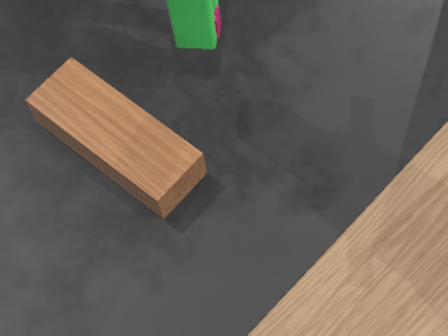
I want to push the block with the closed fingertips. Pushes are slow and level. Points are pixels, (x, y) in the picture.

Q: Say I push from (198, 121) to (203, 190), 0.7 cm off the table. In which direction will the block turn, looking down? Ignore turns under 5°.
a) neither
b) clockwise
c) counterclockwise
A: b
